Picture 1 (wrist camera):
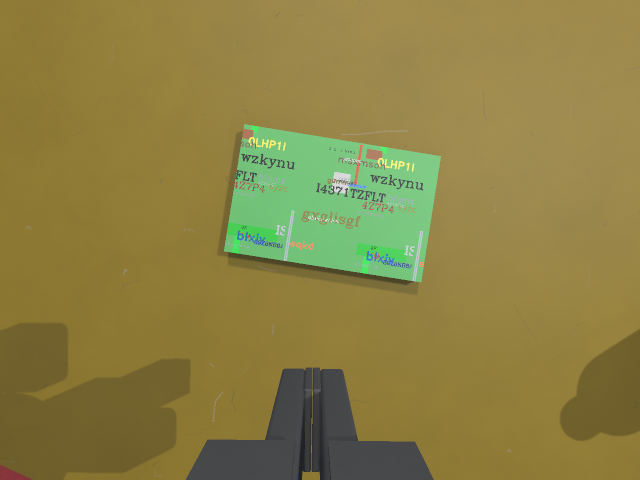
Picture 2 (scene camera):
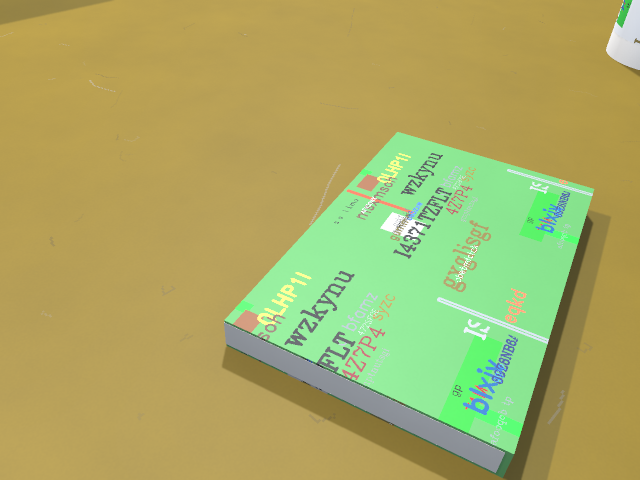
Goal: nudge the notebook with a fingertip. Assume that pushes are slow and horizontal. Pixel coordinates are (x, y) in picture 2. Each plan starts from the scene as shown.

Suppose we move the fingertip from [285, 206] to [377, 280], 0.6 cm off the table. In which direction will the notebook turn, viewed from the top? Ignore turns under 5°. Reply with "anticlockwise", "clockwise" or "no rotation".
anticlockwise

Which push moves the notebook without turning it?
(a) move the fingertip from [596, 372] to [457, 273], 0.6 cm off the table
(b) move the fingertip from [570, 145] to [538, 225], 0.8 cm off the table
(a)

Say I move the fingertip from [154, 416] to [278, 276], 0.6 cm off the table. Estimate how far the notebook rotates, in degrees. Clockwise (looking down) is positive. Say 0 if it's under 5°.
13

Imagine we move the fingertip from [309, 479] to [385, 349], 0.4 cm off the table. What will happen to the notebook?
It slides along with almost no turn.

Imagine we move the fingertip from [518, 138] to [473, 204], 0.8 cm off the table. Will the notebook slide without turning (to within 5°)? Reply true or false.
true
